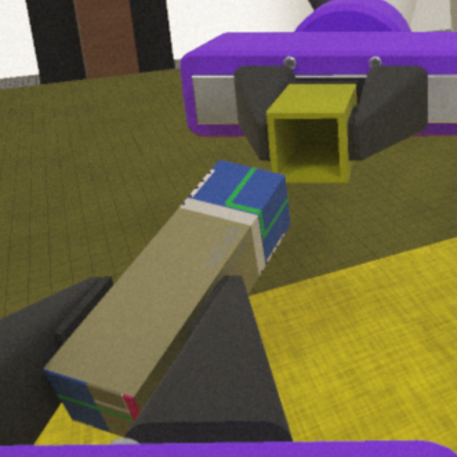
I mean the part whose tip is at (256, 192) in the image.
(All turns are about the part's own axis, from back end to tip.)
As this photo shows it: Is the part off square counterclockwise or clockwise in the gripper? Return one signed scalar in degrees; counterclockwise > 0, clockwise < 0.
-4
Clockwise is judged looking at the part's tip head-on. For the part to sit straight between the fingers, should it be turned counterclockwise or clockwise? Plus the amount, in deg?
clockwise, 4 degrees
